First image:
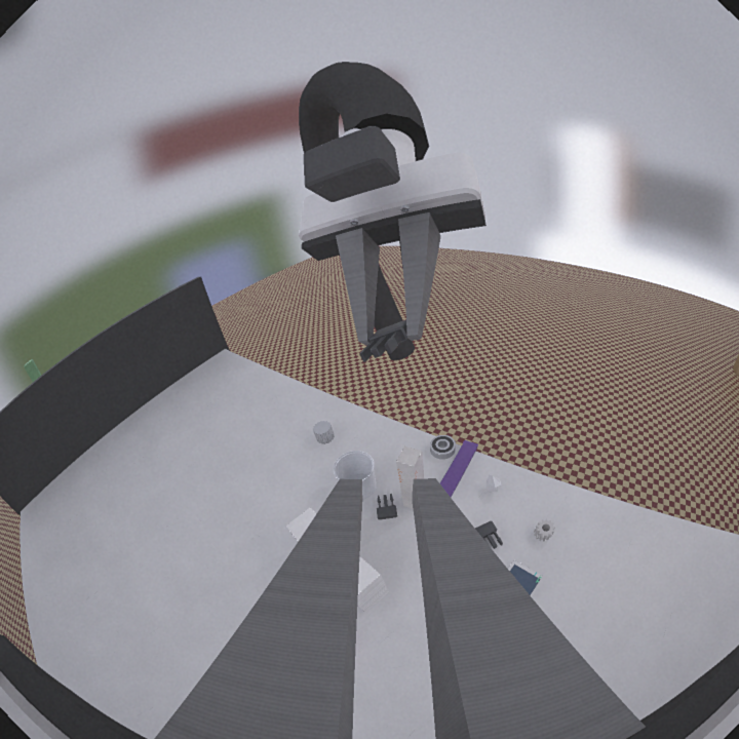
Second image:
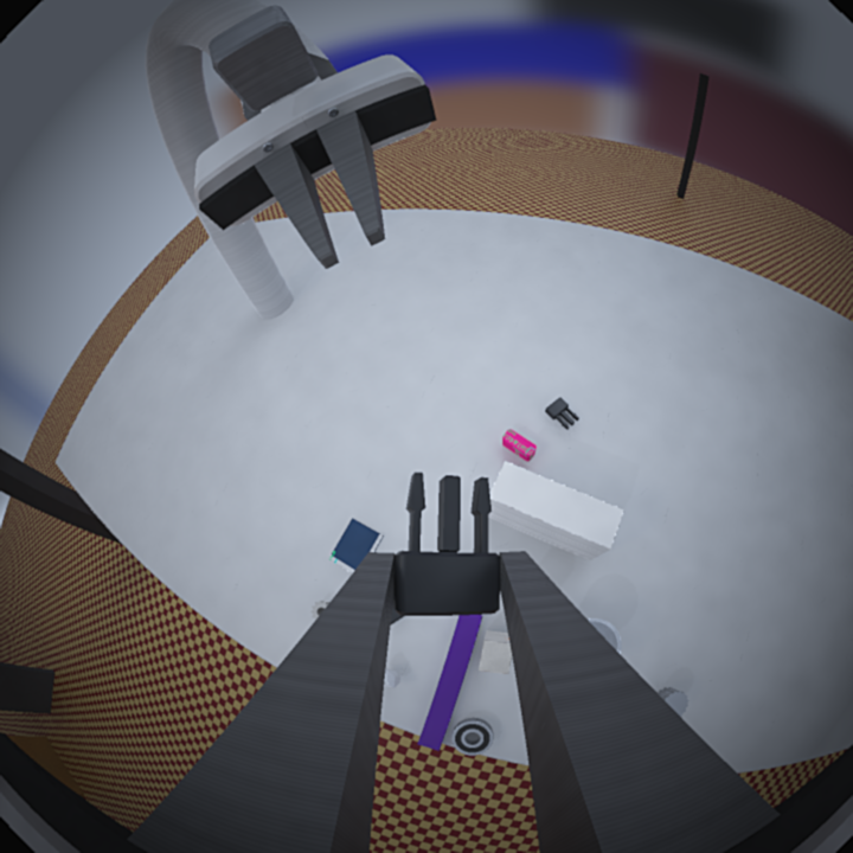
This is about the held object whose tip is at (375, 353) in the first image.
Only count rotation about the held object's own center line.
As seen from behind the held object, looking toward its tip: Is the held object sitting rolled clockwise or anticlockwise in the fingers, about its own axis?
Clockwise
